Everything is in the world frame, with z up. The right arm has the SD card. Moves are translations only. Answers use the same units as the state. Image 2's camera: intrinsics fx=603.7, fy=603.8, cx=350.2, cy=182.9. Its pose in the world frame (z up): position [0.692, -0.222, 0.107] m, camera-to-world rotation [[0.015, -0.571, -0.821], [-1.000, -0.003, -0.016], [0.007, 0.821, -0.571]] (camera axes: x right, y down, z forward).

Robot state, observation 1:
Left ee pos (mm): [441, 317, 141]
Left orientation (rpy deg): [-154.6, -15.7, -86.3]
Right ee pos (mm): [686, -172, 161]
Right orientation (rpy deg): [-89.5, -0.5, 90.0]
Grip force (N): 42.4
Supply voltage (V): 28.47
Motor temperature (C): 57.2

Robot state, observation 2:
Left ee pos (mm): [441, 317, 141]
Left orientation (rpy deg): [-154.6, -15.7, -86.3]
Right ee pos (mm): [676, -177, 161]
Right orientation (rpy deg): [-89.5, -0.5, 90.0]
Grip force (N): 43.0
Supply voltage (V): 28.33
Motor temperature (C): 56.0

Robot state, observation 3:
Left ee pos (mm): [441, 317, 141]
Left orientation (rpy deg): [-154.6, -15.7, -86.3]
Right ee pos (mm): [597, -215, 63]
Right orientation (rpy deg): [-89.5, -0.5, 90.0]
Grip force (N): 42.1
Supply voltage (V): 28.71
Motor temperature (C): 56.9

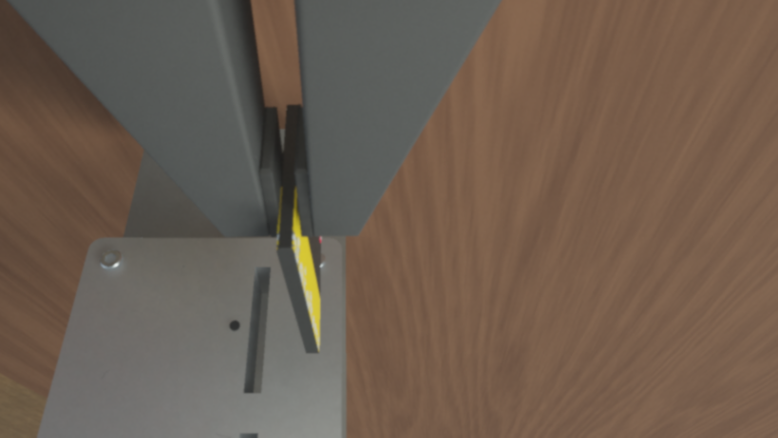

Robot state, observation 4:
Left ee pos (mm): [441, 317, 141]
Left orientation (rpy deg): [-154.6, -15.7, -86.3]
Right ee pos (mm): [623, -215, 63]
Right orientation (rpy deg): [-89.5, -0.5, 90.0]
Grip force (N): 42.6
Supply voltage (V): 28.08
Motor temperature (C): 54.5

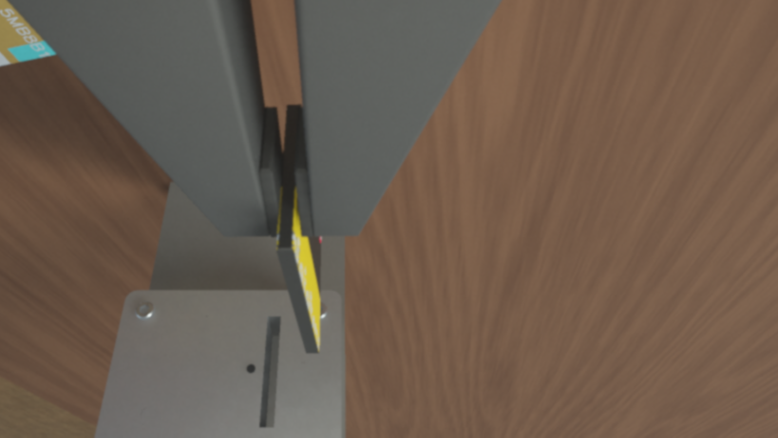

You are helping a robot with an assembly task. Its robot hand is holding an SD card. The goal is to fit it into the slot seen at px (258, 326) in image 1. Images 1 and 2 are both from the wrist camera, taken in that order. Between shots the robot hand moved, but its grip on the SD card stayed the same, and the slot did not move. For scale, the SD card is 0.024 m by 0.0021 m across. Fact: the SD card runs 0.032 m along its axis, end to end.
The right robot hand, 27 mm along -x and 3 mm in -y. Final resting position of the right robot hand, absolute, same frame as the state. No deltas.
[596, -218, 63]
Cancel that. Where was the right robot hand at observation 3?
[597, -215, 63]
